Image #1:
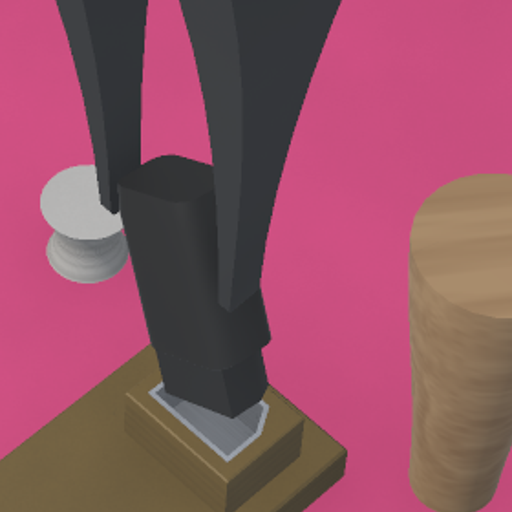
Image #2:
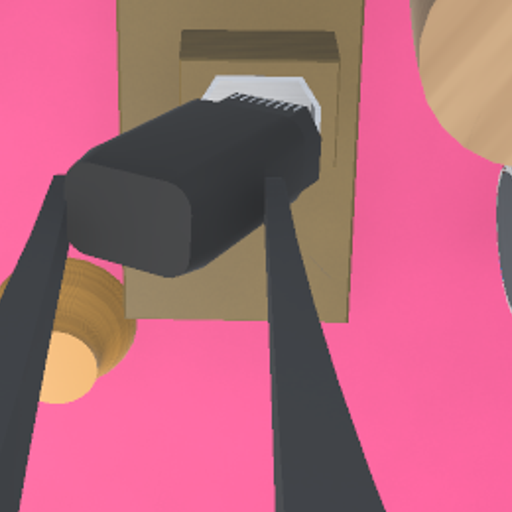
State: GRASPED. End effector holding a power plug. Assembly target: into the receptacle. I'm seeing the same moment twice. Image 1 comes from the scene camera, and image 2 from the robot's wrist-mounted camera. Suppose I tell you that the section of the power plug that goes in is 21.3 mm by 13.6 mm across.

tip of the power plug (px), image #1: (222, 391)
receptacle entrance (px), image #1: (214, 405)
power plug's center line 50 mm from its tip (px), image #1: (175, 182)
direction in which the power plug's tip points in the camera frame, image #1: [0.17, 0.89, 0.42]
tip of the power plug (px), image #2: (270, 133)
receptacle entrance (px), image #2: (258, 114)
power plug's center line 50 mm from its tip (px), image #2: (128, 217)
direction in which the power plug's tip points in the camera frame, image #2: [0.50, -0.17, 0.85]
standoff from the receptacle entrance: 7.6 mm
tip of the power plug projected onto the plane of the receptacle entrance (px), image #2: (268, 116)
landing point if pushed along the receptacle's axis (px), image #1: (220, 411)
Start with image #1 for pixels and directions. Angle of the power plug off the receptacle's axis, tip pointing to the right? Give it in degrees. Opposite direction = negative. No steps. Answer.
15
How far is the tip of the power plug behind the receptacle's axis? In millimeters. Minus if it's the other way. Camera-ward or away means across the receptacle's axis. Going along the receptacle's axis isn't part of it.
-1.5
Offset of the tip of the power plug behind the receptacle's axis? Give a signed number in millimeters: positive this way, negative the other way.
-1.5
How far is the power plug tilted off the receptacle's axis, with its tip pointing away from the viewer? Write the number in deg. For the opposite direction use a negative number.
-26
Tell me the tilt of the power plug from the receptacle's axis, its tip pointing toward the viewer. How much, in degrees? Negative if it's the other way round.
26
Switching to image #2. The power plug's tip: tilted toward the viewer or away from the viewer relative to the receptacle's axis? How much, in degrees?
away, 11°
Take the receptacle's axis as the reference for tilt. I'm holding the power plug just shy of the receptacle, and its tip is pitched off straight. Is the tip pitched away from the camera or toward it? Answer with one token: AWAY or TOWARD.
AWAY
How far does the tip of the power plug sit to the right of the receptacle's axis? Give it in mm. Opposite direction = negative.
2.0
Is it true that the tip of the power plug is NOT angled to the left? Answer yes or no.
yes
